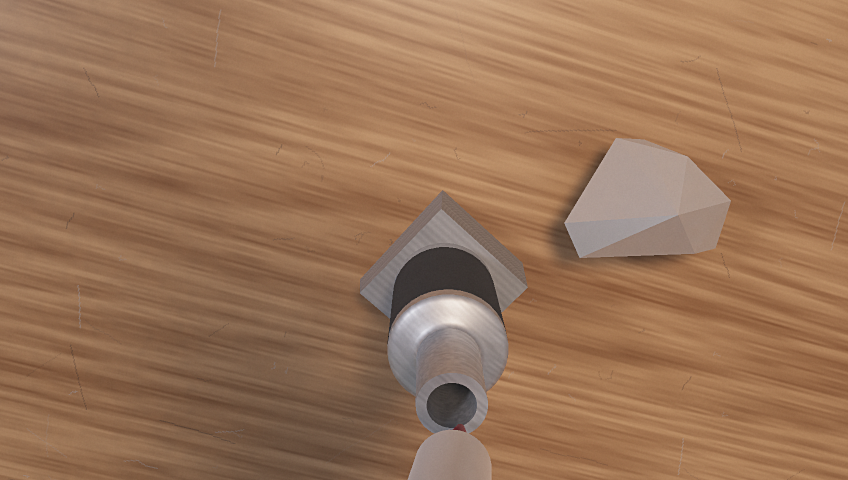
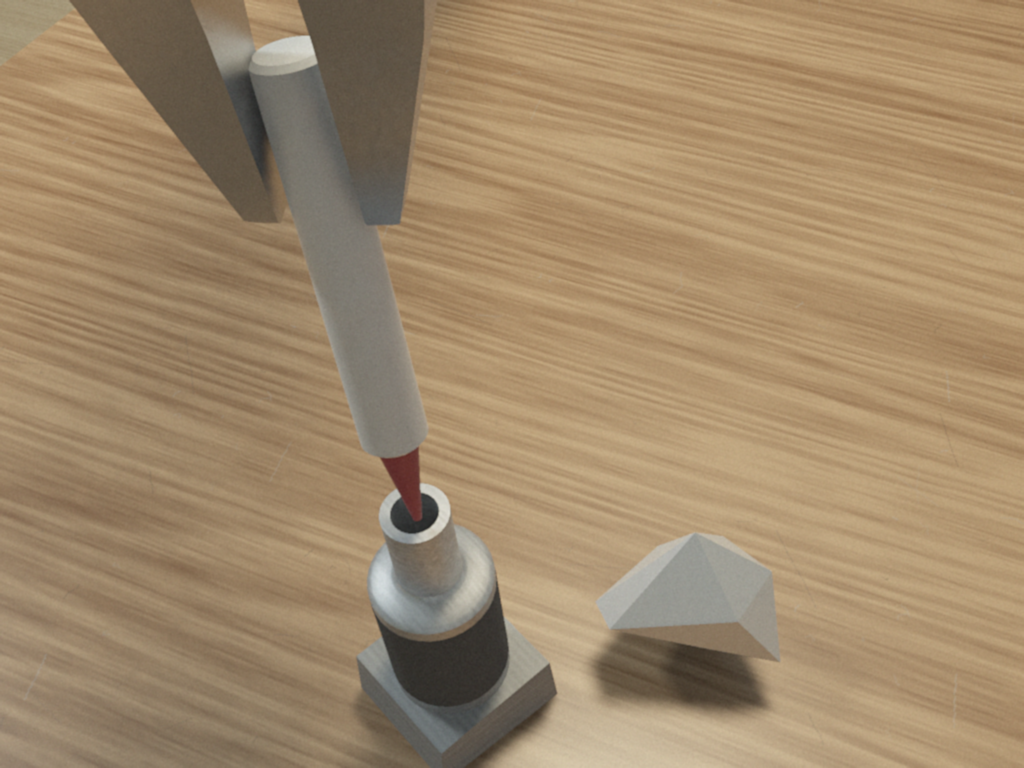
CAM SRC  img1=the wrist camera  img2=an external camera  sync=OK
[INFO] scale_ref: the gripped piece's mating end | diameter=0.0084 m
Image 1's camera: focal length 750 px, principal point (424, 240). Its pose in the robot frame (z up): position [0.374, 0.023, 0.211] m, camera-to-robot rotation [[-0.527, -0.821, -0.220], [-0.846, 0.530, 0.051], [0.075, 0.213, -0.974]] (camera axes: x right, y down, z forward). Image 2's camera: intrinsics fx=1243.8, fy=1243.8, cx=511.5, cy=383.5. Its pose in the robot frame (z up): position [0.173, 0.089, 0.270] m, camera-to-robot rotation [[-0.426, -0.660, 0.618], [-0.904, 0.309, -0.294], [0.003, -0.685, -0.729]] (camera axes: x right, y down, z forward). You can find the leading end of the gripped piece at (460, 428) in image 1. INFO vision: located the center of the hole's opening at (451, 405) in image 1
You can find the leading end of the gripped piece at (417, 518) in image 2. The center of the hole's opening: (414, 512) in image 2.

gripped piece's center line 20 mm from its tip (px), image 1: (453, 466)
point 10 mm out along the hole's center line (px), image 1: (453, 433)
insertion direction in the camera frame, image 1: [0.00, -0.29, 0.96]
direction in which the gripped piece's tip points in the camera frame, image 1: [0.11, -0.06, 0.99]
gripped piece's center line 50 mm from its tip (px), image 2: (356, 299)
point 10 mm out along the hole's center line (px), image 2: (407, 483)
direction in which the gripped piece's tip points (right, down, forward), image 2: [0.16, 0.79, 0.59]
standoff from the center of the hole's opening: 3.0 mm
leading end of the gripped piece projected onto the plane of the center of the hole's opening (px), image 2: (419, 526)
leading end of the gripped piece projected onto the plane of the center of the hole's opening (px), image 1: (459, 419)

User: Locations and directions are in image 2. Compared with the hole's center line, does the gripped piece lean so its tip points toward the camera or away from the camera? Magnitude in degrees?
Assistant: toward, 15°

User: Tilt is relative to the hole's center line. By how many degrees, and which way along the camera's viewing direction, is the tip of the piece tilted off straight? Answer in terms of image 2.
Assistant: 15° toward the camera

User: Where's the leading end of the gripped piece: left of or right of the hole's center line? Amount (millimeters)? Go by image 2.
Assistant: right, 0.3 mm

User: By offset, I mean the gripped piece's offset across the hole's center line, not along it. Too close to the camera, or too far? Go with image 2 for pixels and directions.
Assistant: Too close.

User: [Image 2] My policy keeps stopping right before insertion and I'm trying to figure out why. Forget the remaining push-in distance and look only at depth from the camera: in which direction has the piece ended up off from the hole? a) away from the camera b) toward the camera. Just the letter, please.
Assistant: b
